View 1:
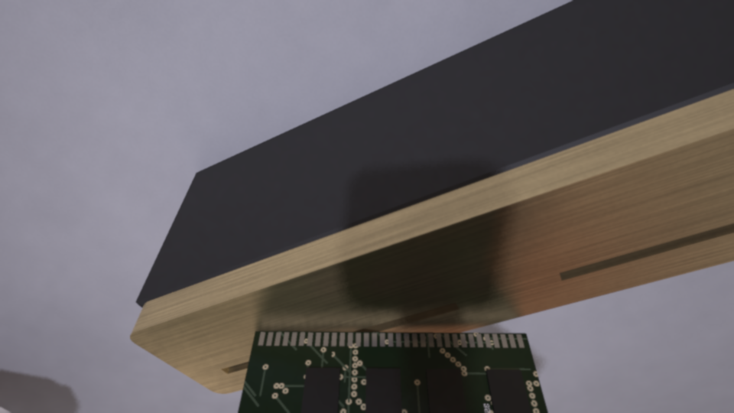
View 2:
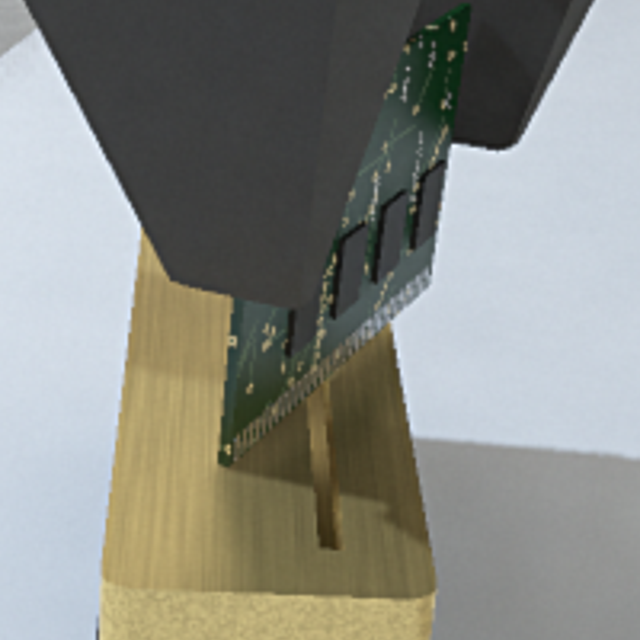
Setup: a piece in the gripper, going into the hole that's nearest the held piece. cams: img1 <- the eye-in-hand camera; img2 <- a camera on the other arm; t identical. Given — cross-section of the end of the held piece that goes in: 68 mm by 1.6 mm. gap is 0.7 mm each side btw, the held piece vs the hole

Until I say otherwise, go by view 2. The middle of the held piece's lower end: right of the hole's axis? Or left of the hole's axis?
Right
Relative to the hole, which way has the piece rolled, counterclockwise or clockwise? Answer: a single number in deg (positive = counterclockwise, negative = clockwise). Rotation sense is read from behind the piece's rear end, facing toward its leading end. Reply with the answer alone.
-26
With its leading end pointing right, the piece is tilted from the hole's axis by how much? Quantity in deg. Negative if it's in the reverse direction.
-2
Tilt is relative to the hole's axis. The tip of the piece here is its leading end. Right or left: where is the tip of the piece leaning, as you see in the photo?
left
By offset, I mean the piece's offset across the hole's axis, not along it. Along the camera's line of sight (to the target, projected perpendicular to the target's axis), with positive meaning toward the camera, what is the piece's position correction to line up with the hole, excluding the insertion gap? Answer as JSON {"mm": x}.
{"mm": 16.2}
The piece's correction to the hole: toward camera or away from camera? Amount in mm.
Toward camera, 16.2 mm.
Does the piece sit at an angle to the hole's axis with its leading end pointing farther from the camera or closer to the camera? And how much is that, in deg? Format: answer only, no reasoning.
Farther, 2°
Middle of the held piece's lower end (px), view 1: (390, 333)
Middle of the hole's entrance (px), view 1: (330, 341)
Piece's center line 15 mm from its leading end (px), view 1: (391, 393)
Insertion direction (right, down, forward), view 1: [-0.01, -0.67, 0.75]
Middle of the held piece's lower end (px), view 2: (332, 368)
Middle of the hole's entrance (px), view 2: (320, 423)
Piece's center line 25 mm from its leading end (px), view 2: (354, 194)
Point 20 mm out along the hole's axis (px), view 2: (332, 278)
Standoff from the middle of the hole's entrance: 1.0 mm
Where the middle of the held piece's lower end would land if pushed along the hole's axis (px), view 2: (332, 375)
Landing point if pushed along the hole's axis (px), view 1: (390, 330)
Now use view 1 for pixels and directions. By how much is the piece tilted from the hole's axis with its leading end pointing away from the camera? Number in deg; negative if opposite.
-3
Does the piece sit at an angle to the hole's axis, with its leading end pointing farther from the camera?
No
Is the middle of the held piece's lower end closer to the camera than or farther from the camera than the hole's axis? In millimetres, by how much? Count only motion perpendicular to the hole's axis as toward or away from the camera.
Closer, 5.4 mm
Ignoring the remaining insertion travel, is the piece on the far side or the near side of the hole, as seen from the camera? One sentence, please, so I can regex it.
It is on the near side.
